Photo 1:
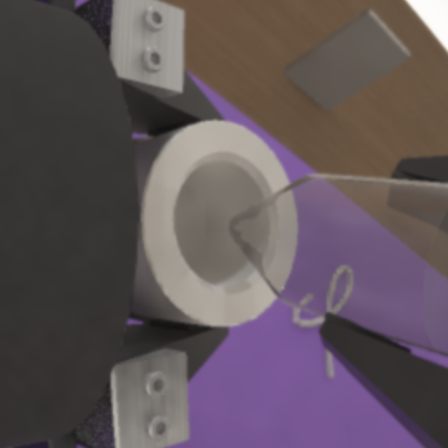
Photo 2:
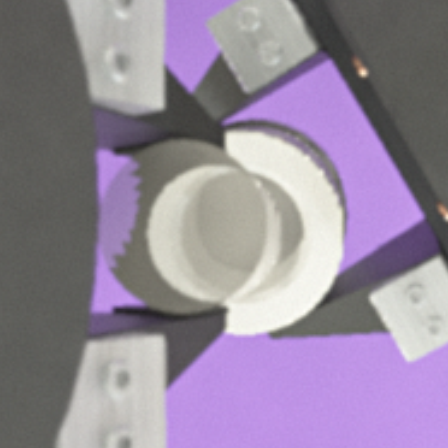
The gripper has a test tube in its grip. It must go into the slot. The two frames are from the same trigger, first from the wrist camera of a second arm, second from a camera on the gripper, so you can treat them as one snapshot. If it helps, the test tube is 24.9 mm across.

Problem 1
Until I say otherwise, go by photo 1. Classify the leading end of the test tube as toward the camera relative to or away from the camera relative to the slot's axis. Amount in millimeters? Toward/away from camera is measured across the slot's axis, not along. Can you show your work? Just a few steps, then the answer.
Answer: Photo 1: tip at [240, 227], slot at [230, 222]
Photo 2: tip at [229, 236], slot at [240, 235]
Let g be the gap along the axis, d the offset away from photo 1's camera, and s the offset downward in photo 1
s ≈ 1.2 mm
In photo 1 it looks 2.1 mm out along the axis: 0.67 g + 0.74 d - 0.01 s = 2.1
In photo 2 it looks 1.4 mm out along the axis: 0.21 g + 0.89 d - 0.4 s = 1.4
Solving: g = 1.1 mm, d = 1.9 mm
Final answer: away, 1.9 mm
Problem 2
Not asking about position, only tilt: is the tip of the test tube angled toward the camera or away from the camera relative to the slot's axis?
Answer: away
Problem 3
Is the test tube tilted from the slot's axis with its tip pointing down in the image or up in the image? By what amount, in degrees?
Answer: up, 10°
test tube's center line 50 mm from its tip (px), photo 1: [443, 267]
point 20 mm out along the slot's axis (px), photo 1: [301, 215]
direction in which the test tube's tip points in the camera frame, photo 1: [-0.62, -0.08, 0.78]
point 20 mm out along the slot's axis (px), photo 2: [229, 254]
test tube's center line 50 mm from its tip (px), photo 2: [187, 227]
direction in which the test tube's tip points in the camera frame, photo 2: [0.09, 0.10, 0.99]
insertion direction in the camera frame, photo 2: [0.08, -0.11, 0.99]
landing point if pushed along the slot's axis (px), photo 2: [230, 235]
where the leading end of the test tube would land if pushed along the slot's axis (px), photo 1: [236, 227]
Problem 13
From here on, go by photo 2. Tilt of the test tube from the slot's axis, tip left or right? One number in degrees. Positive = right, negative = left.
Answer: 1
